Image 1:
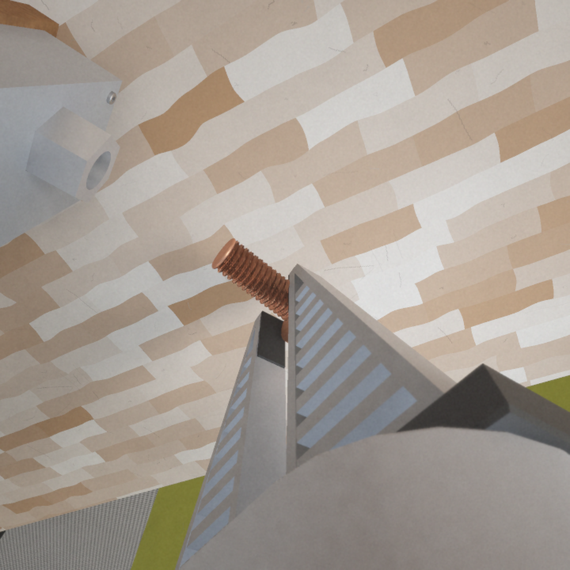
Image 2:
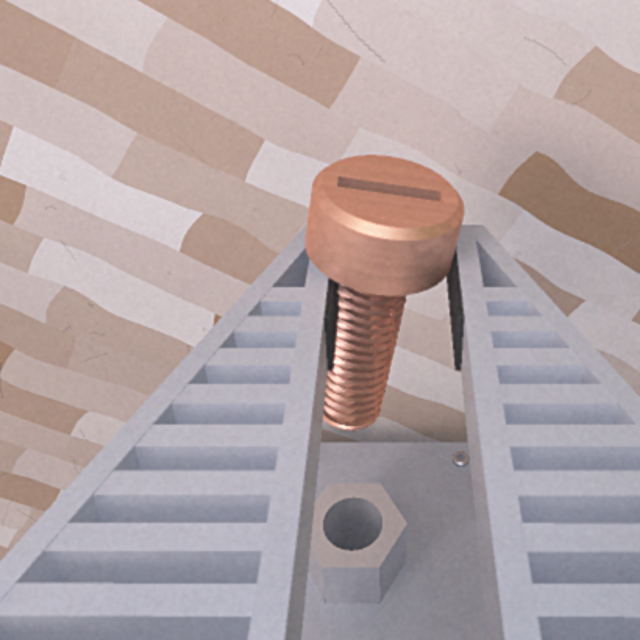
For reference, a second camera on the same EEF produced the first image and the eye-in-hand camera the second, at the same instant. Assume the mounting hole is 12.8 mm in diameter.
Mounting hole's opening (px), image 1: [98, 170]
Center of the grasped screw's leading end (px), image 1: [222, 252]
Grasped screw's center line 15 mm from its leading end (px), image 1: [259, 280]
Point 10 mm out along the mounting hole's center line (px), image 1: [131, 189]
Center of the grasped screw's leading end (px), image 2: [347, 406]
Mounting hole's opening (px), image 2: [352, 523]
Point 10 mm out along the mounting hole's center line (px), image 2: [351, 494]
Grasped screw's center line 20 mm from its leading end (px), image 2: [364, 320]
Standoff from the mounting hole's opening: 42.5 mm
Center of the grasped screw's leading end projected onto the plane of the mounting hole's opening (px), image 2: [354, 546]
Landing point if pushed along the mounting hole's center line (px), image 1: [89, 177]
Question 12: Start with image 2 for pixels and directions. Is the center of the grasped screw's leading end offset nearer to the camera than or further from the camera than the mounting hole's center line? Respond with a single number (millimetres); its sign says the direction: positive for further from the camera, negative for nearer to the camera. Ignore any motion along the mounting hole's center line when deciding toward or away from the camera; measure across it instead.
-5.4
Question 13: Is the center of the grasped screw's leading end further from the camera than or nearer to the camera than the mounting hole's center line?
Nearer
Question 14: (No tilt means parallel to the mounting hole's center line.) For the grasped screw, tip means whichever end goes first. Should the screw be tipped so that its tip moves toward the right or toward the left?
Its tip should move toward the right.
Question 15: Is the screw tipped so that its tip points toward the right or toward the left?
Its tip points toward the left.
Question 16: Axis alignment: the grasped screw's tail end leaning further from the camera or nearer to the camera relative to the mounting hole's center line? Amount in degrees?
2 deg further
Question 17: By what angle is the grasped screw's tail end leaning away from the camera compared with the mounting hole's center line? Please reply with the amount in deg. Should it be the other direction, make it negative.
2
